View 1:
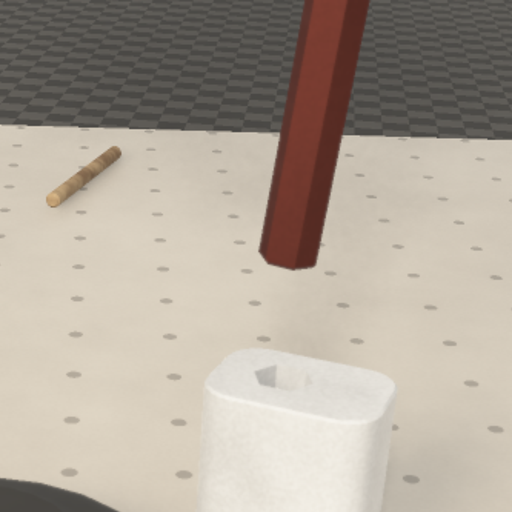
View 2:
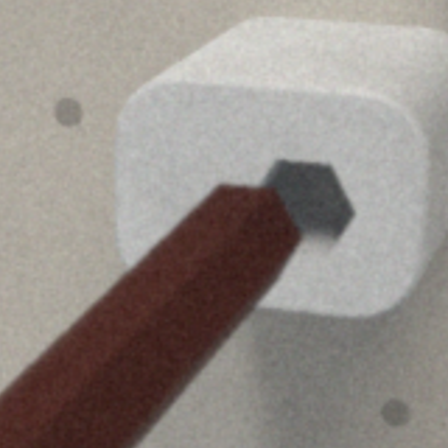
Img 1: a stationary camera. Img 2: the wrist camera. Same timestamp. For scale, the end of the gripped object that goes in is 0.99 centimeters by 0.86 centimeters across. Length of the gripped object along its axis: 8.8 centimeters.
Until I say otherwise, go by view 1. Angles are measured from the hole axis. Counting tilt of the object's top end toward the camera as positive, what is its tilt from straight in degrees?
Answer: -3.9°
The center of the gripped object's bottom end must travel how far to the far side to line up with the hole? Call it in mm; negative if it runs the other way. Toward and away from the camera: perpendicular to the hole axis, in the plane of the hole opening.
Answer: 3.4
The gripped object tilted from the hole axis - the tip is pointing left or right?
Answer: left
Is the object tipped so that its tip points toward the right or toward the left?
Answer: Its tip points toward the left.
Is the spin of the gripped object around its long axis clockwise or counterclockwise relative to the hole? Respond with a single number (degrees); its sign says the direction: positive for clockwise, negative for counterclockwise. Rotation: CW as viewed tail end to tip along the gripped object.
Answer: -1.7
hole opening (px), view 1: (283, 377)
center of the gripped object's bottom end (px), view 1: (286, 262)
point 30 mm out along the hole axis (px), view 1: (298, 211)
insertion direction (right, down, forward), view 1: [-0.04, 0.88, 0.48]
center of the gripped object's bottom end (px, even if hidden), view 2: (250, 230)
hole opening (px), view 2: (301, 208)
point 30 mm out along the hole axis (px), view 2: (224, 295)
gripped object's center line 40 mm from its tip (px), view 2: (69, 423)
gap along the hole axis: 22.3 mm
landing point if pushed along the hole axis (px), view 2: (305, 172)
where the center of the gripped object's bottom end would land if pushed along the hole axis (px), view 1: (275, 385)
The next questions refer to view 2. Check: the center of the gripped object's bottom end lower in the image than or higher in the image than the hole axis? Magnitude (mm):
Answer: higher, 3.6 mm
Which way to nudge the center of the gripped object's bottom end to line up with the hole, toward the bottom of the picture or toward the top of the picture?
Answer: down
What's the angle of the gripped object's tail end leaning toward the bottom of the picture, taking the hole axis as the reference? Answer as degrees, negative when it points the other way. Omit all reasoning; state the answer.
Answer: 5.2
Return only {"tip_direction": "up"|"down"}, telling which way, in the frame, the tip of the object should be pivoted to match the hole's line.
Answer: {"tip_direction": "down"}
